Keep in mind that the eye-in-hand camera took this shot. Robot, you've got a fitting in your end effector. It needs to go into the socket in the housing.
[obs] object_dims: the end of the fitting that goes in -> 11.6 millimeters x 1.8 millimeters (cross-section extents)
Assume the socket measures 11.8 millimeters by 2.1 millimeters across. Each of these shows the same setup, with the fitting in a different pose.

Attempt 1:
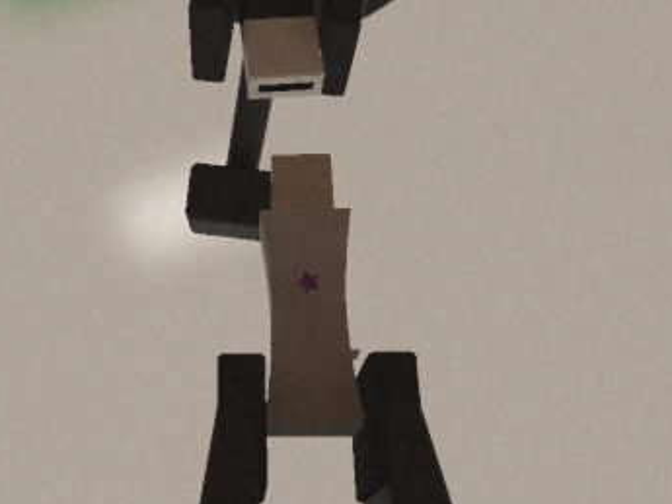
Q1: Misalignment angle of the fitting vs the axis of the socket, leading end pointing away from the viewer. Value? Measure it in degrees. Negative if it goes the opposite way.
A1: 1

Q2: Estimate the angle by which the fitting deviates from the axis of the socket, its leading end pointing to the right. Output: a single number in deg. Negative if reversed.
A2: 4

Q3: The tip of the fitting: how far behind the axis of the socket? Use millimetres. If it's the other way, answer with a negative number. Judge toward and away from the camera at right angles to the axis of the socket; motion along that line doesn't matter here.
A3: -5.6

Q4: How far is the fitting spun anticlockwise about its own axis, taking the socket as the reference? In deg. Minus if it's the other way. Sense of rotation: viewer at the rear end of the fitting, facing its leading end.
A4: 2
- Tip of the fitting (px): (300, 157)
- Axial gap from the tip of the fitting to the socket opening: 22.5 mm

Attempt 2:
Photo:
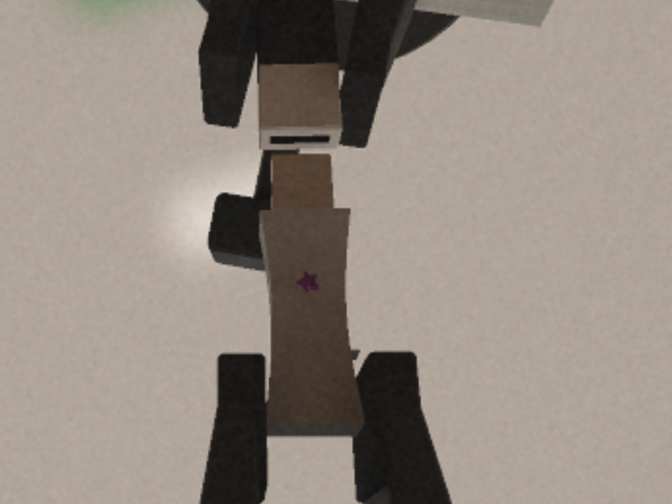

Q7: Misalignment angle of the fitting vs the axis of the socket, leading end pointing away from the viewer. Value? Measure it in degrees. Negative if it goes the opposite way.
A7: 0

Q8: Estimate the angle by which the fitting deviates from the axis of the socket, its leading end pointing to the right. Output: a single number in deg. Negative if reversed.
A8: 0

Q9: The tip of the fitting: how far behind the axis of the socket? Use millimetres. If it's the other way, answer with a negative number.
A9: 0.0

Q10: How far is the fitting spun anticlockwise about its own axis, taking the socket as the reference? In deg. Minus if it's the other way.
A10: 0
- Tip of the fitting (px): (300, 157)
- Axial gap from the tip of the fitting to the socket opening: 4.1 mm

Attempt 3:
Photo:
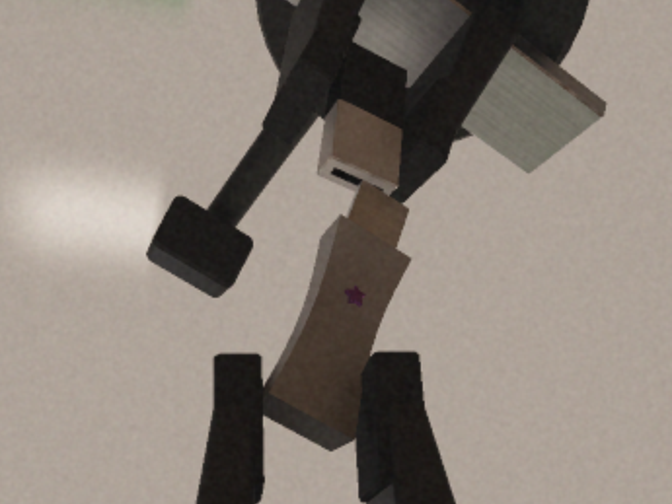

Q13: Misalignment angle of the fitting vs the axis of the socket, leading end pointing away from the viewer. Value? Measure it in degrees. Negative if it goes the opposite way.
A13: 7

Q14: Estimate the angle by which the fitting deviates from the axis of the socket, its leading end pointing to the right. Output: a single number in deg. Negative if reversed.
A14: 11

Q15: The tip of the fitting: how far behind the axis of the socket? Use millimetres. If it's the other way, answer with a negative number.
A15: 1.9

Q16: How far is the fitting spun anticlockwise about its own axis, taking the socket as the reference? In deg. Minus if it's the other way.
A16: 2
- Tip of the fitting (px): (384, 196)
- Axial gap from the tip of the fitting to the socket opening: 2.0 mm
